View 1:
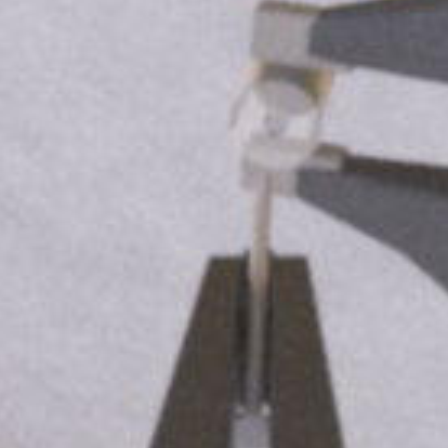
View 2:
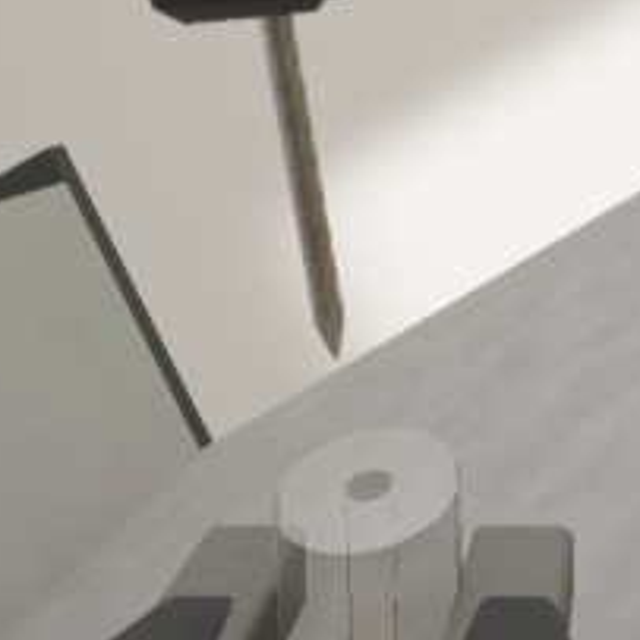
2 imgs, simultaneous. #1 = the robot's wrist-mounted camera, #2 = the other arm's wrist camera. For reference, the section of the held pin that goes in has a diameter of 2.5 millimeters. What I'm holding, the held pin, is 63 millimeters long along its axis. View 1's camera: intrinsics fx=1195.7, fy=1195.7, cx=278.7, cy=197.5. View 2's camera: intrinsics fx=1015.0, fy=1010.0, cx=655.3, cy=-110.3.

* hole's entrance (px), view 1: x=274, y=125
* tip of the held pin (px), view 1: x=264, y=166
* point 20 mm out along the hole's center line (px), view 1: x=257, y=174
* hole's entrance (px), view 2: x=368, y=485
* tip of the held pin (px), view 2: x=336, y=359
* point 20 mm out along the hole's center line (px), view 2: x=361, y=266
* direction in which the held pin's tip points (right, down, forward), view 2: [0.08, 0.97, 0.23]
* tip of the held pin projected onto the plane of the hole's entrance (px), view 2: x=341, y=485
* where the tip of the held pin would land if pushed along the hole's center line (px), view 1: x=274, y=138
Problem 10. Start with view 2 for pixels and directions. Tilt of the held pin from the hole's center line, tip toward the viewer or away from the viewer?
away
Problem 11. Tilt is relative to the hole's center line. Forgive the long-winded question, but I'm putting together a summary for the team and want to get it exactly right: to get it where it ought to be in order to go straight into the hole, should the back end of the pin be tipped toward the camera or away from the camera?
Away
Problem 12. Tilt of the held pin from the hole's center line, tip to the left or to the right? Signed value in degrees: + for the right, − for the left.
6.4
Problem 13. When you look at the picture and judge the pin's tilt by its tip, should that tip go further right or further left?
The tip should go further left.
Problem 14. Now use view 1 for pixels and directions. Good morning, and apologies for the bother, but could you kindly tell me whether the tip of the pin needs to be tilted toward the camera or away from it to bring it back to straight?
Away
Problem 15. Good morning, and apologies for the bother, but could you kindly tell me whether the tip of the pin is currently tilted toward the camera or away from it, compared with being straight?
Toward
